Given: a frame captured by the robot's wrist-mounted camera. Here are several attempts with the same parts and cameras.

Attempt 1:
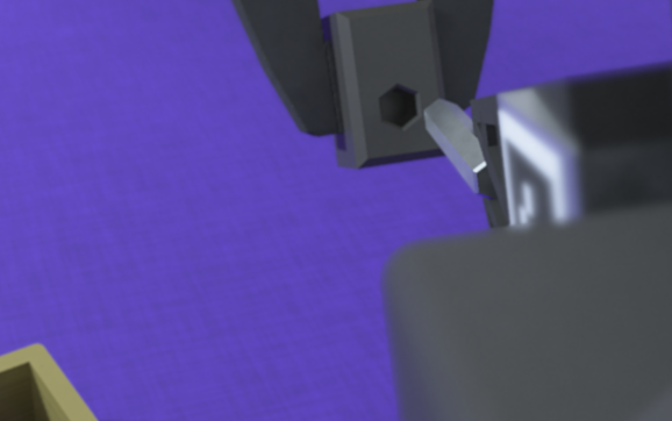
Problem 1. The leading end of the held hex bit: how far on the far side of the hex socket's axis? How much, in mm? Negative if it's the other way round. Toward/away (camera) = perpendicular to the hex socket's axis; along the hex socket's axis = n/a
3.3

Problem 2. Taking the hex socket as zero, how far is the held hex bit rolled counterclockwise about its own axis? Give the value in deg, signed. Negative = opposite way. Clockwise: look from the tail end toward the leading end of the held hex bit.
2
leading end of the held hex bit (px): [441, 116]

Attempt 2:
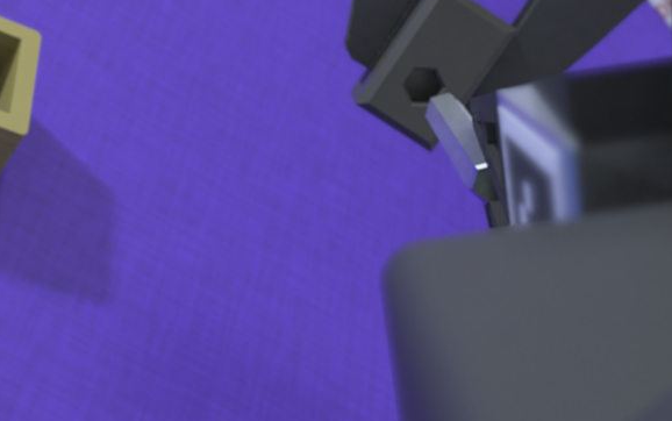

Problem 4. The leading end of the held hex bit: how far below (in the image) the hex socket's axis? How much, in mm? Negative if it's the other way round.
-0.1

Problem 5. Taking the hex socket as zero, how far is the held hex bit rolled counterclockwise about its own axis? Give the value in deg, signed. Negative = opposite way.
20
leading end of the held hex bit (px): [443, 110]

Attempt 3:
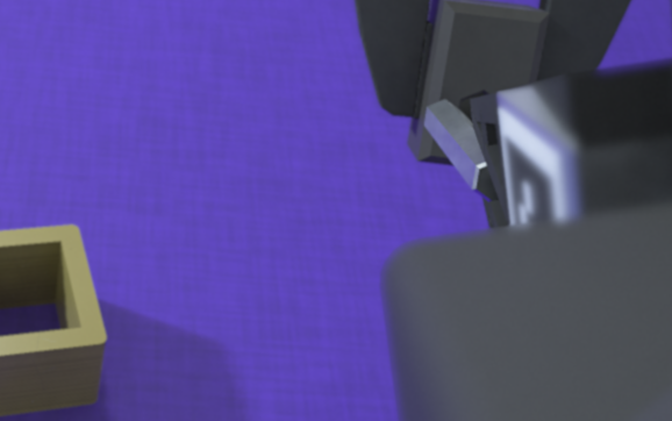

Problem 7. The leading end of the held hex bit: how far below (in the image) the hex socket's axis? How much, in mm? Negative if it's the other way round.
-0.3

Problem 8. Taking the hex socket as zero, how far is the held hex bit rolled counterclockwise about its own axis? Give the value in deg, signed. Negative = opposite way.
0
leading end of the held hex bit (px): [441, 117]

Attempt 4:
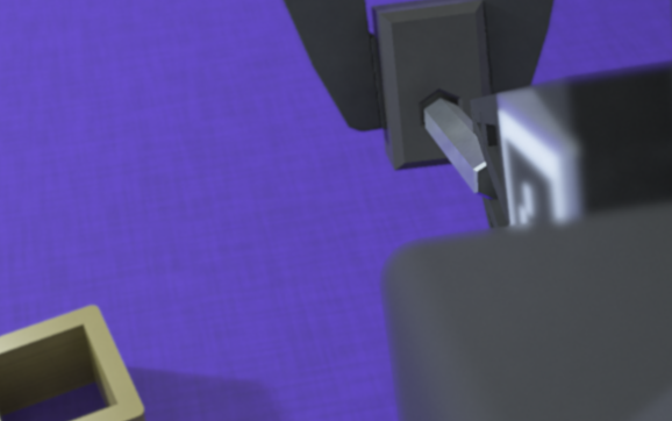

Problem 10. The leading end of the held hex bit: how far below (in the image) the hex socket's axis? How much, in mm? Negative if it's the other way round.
-0.8

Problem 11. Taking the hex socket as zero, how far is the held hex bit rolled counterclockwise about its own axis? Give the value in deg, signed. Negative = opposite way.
-2
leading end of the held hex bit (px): [441, 116]

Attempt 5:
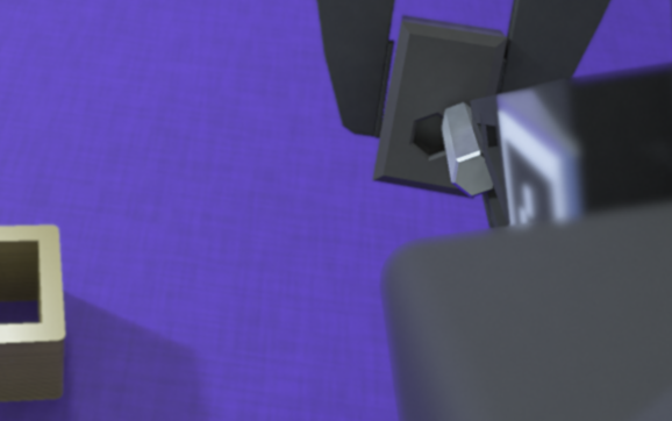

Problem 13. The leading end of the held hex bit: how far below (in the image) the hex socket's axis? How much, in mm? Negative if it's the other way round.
-3.2

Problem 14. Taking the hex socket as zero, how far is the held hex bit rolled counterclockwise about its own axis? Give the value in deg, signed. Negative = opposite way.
1
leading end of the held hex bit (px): [460, 120]

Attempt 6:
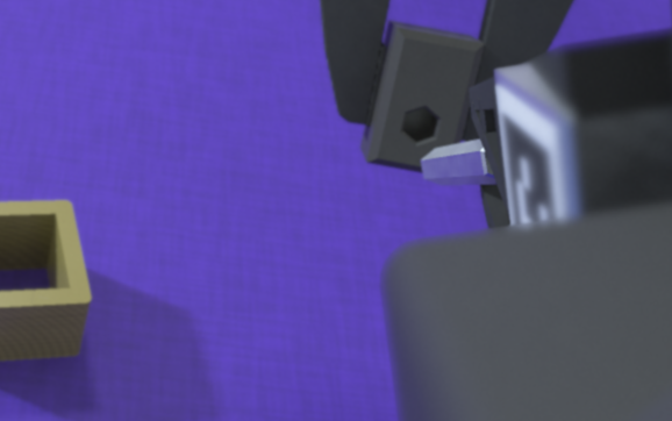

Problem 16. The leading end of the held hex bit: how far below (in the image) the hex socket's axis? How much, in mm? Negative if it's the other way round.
-0.4

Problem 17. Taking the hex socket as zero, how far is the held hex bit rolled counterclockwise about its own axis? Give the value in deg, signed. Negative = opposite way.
20
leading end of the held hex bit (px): [438, 167]

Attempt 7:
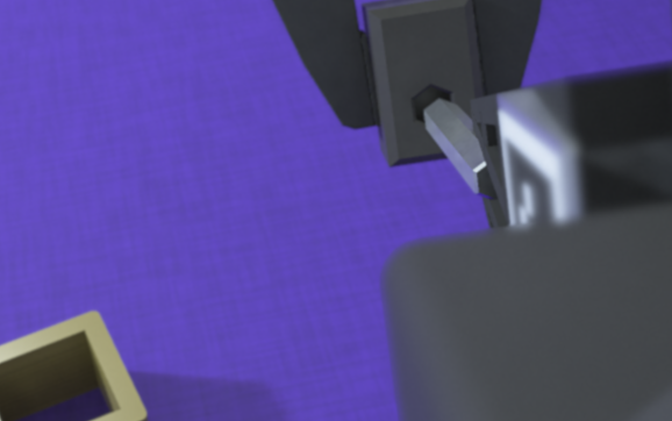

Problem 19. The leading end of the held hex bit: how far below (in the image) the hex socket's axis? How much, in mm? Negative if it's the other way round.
0.0

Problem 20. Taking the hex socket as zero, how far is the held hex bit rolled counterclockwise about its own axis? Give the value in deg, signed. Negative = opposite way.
0
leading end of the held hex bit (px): [441, 116]

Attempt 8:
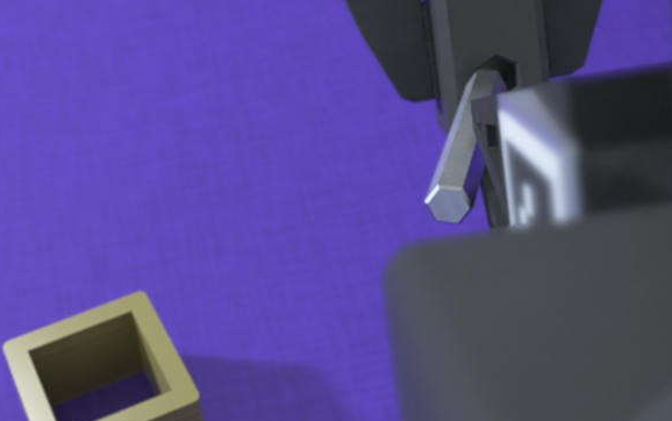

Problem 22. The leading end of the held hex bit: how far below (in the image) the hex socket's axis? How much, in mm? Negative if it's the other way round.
0.3

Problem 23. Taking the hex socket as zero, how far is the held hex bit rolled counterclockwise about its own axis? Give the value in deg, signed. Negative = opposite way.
20
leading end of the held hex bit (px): [486, 85]
